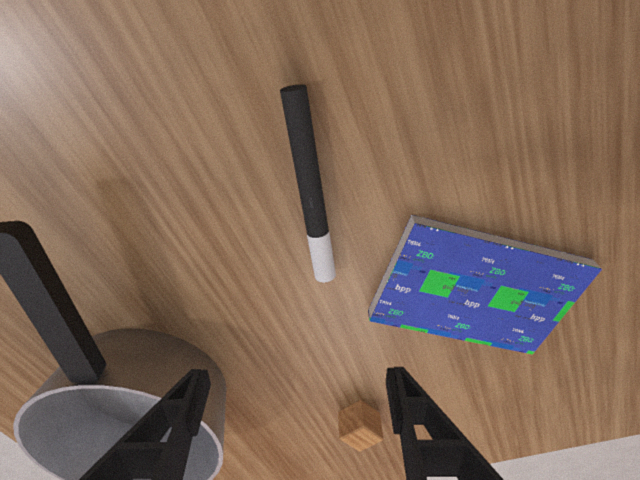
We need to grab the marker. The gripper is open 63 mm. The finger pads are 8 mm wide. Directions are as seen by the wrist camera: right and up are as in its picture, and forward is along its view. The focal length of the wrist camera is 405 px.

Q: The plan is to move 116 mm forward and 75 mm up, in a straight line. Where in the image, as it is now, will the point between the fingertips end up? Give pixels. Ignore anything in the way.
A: (307, 198)

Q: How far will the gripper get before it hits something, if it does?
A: All the way
